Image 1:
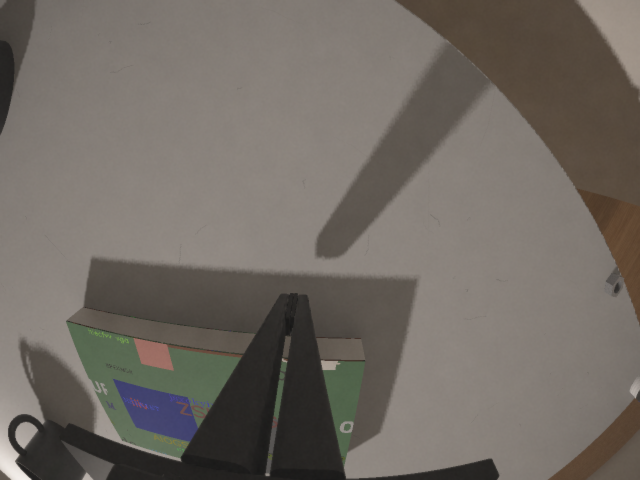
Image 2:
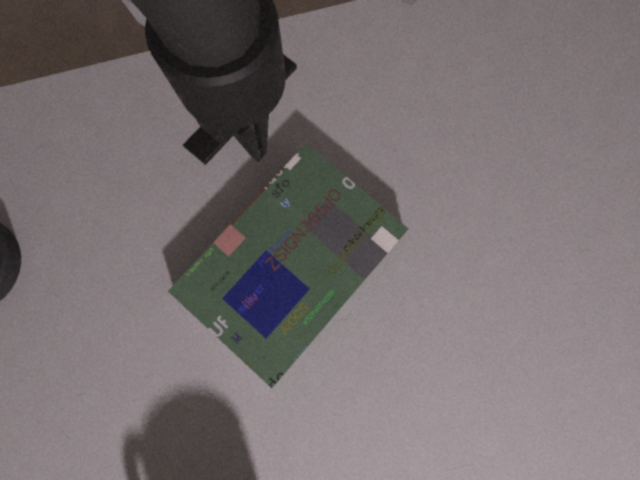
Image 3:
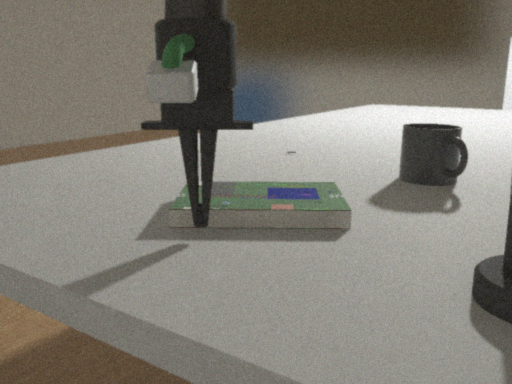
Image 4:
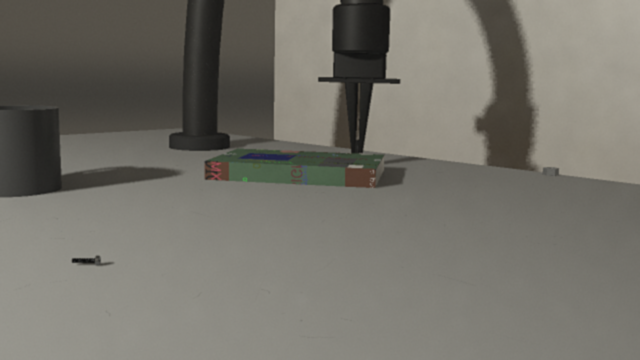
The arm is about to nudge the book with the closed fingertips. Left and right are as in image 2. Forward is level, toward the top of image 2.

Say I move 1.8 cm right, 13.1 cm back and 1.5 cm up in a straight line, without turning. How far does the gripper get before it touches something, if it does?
About 3.1 cm
